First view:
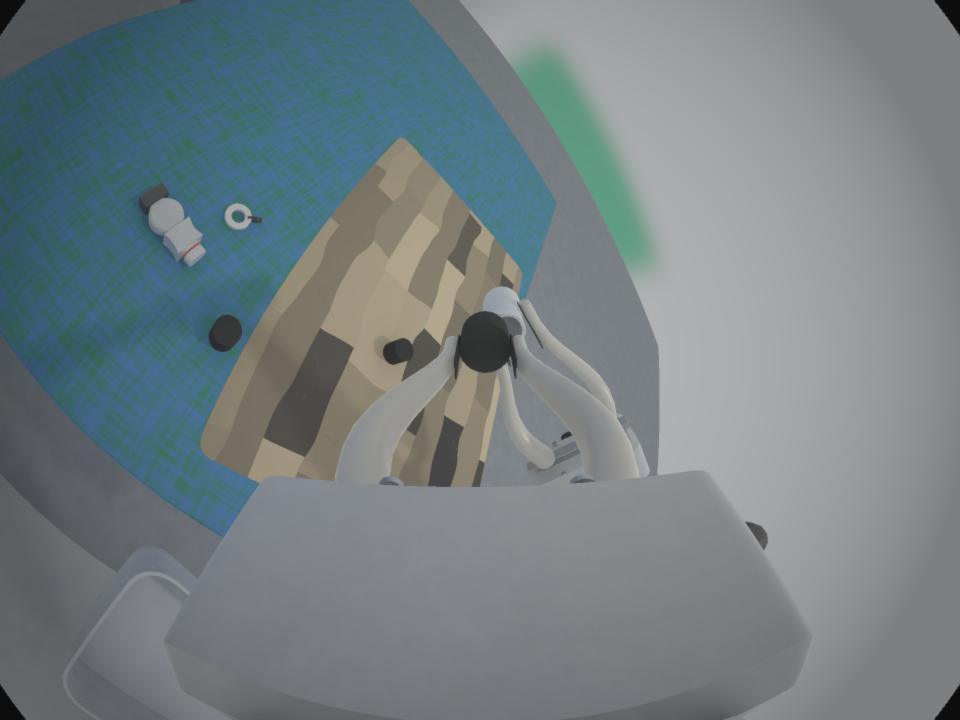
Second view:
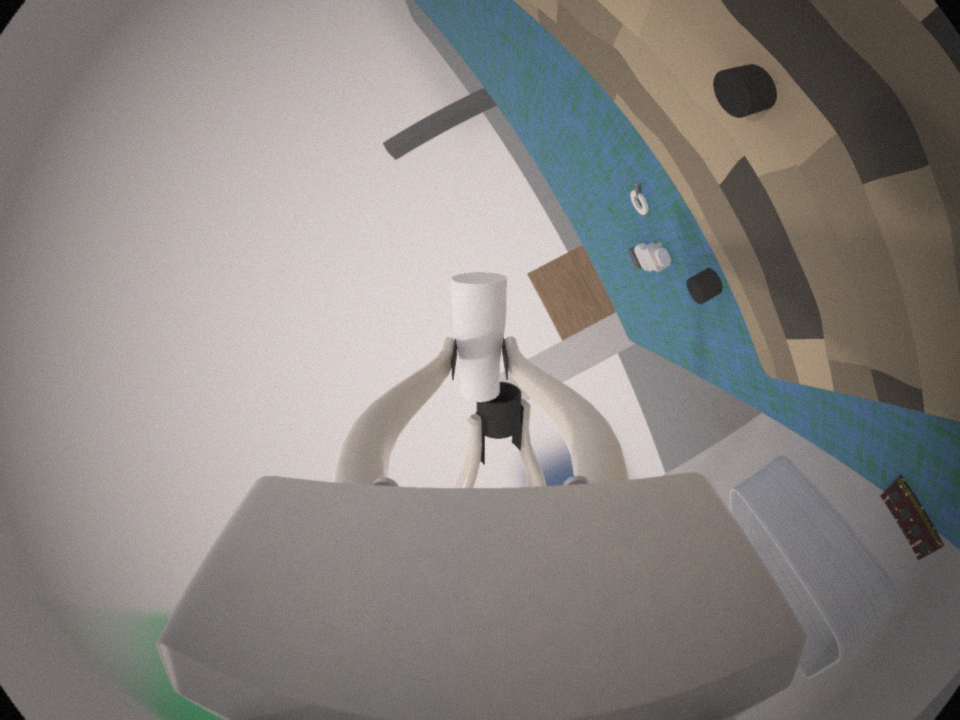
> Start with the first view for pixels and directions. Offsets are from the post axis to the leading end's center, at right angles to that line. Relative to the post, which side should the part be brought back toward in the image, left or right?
Right
